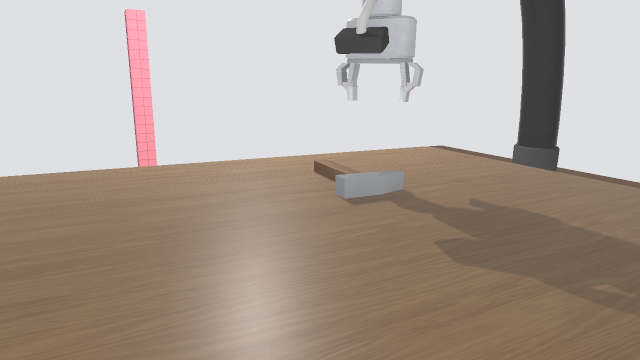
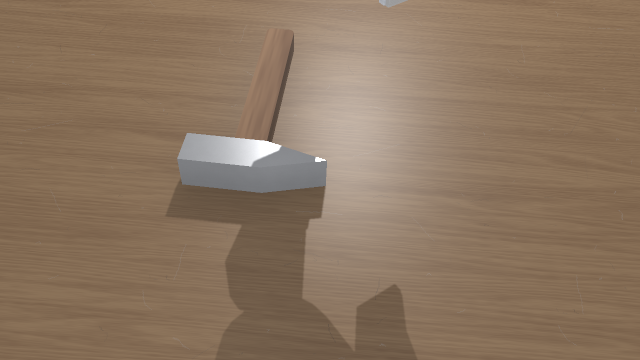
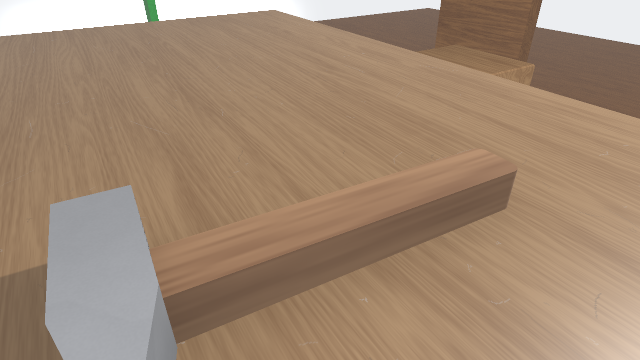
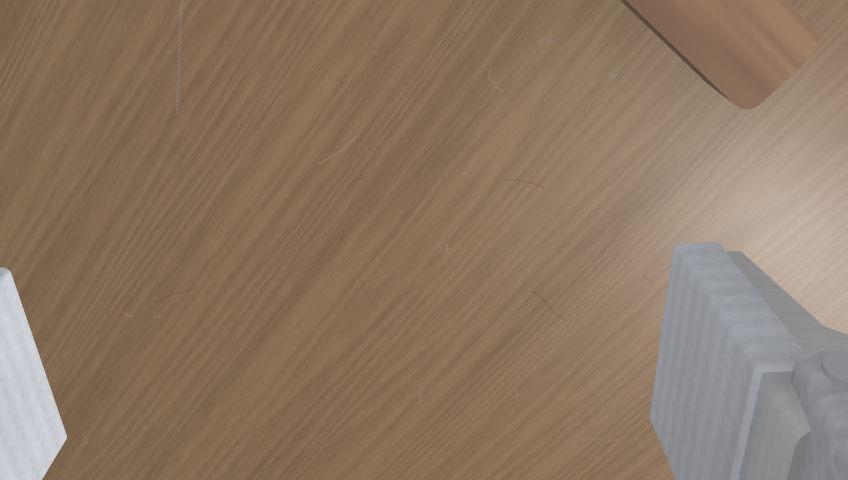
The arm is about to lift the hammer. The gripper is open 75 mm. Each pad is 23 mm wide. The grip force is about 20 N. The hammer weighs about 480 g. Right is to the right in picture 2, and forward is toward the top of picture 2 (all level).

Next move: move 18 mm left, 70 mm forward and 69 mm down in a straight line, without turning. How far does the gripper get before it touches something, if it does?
All the way
